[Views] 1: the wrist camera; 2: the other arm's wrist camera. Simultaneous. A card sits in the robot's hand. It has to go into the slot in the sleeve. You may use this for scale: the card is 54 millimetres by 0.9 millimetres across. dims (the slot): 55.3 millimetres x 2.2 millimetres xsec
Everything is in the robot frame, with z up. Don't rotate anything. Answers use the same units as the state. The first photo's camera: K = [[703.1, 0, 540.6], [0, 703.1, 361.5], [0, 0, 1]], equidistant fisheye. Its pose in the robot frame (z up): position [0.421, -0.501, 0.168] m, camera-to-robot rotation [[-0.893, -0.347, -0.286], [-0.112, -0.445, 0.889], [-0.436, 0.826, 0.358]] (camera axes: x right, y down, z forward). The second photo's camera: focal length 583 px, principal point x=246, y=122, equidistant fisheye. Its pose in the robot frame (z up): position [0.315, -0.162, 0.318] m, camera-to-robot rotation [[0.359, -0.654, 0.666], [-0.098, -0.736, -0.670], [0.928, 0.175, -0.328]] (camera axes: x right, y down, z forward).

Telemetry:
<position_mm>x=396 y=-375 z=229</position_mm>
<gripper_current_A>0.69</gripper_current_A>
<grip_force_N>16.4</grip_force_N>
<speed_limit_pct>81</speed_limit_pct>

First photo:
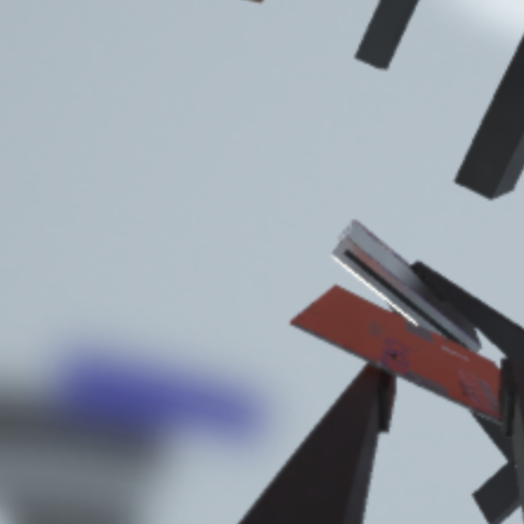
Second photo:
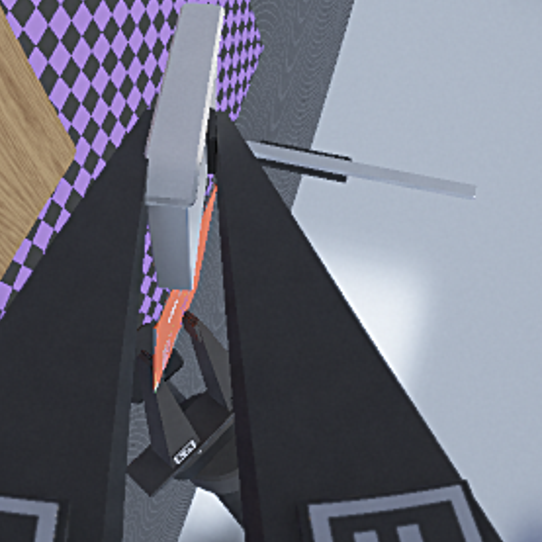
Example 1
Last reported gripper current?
0.69 A

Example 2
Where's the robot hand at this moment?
x=396 y=-375 z=229

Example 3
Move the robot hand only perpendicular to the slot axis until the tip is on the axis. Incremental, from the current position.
x=2 y=0 z=1
